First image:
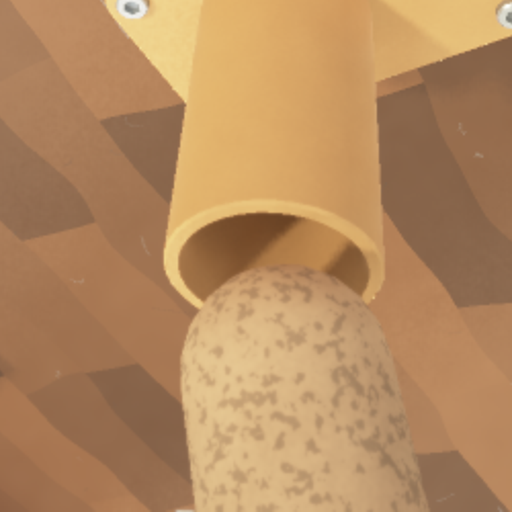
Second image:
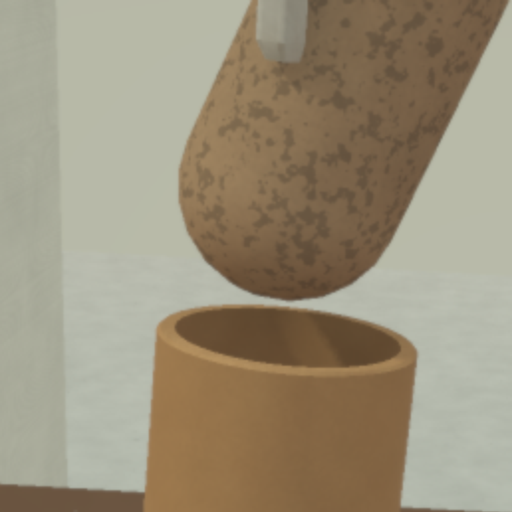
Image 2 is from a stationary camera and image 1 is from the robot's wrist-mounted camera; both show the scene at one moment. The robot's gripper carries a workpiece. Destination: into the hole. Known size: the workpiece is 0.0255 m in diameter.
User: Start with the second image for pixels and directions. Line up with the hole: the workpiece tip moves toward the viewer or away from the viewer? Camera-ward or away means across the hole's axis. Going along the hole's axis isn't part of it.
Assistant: toward
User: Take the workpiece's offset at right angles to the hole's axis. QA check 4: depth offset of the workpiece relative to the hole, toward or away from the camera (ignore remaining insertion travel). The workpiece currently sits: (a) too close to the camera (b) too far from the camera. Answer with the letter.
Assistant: b
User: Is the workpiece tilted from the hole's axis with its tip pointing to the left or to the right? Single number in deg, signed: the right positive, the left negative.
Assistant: -20
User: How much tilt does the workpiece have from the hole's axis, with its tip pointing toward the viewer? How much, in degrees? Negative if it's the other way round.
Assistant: 1
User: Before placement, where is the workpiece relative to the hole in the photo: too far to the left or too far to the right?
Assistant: It's too far to the left.
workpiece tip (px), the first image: (268, 272)
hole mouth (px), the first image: (272, 272)
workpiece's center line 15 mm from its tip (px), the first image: (289, 393)
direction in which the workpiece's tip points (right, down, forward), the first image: [-0.13, -0.82, 0.56]
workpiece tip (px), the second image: (245, 286)
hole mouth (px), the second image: (288, 336)
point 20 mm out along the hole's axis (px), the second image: (304, 163)
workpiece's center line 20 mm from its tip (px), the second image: (319, 129)
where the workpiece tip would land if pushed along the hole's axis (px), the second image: (242, 324)
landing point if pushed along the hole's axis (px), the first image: (269, 242)
